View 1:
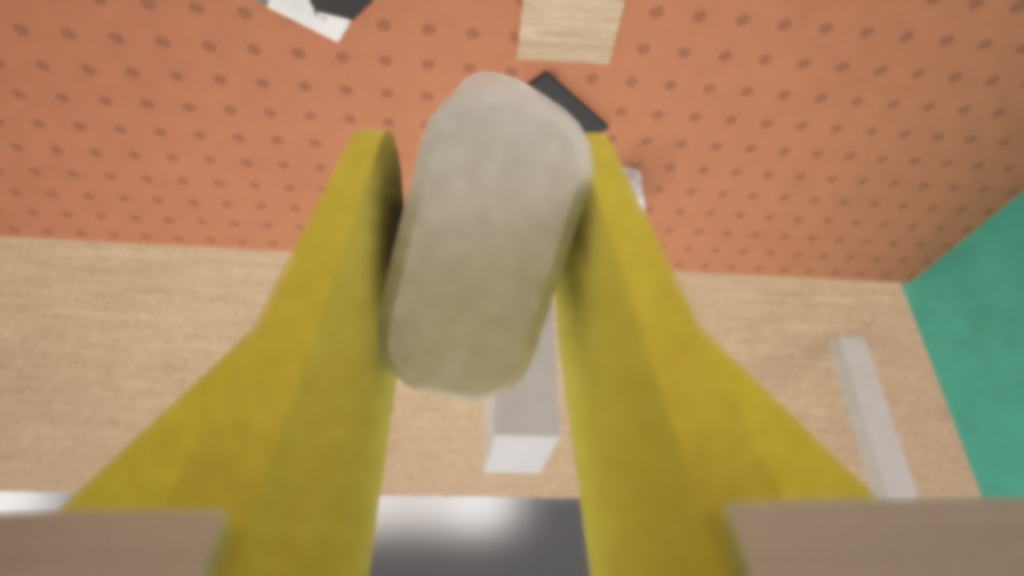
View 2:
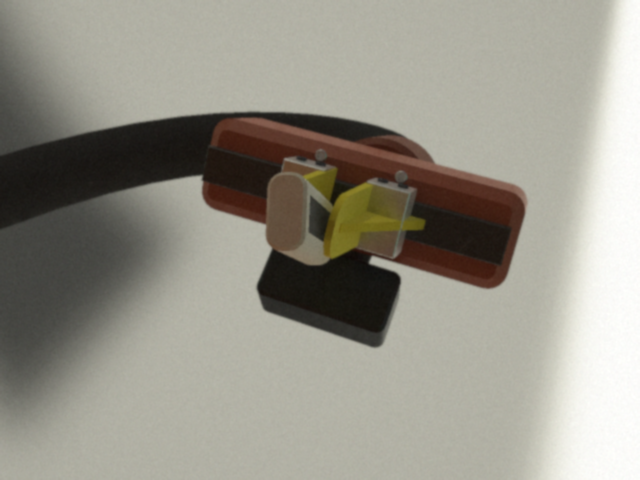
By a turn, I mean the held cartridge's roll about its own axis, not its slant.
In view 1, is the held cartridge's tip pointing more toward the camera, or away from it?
Away

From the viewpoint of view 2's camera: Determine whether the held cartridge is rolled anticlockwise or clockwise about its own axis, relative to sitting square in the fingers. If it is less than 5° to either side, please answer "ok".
Anticlockwise

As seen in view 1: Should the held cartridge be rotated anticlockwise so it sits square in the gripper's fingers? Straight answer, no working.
Yes
